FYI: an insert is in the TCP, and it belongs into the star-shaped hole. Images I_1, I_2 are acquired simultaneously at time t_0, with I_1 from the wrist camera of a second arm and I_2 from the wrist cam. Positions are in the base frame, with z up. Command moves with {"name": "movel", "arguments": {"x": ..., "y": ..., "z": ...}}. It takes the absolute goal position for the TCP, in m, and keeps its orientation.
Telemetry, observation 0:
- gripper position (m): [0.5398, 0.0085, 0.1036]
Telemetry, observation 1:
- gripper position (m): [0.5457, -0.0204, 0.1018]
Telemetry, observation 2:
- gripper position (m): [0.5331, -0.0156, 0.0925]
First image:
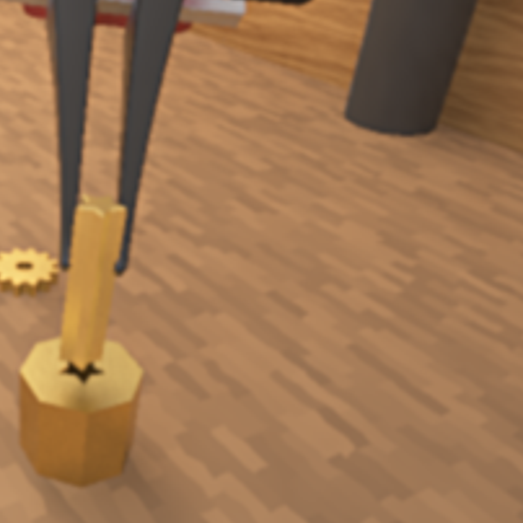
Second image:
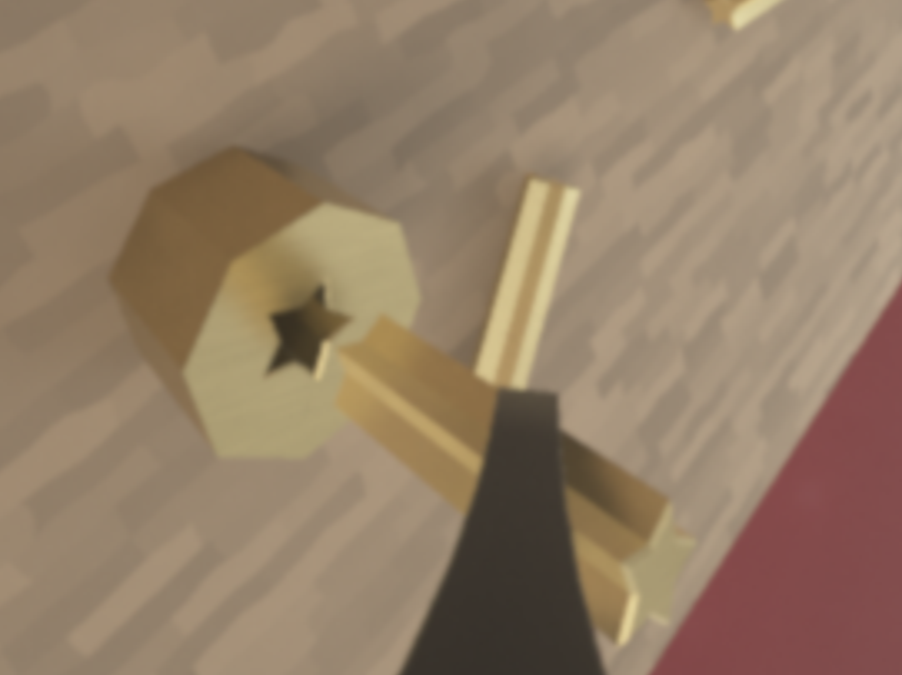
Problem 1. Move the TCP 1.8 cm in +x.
{"name": "movel", "arguments": {"x": 0.5511, "y": -0.0156, "z": 0.0925}}
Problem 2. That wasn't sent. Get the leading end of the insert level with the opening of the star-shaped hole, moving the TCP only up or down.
{"name": "movel", "arguments": {"x": 0.5331, "y": -0.0156, "z": 0.0816}}
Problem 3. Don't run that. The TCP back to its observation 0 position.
{"name": "movel", "arguments": {"x": 0.5398, "y": 0.0085, "z": 0.1036}}
